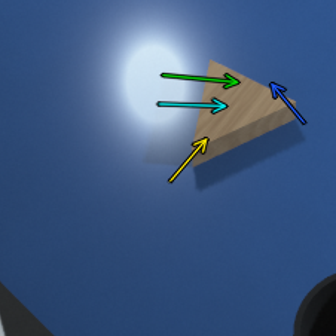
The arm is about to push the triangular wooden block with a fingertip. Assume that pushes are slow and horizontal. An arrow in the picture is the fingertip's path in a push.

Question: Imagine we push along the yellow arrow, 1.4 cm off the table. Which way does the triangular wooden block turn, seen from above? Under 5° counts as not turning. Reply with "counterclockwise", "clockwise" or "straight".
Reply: straight
